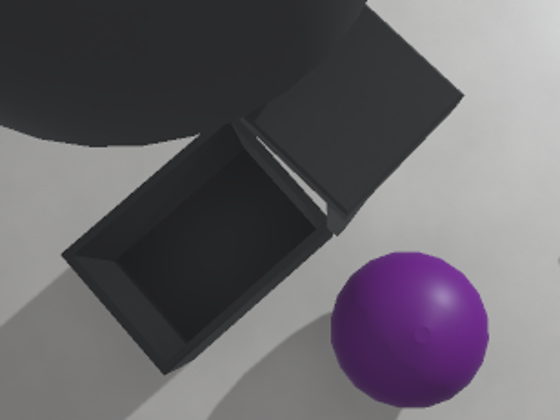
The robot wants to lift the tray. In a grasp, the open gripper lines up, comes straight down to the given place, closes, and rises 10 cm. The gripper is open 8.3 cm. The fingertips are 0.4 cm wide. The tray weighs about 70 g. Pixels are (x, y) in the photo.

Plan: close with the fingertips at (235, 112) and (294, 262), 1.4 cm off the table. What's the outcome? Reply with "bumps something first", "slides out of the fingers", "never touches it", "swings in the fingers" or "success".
bumps something first
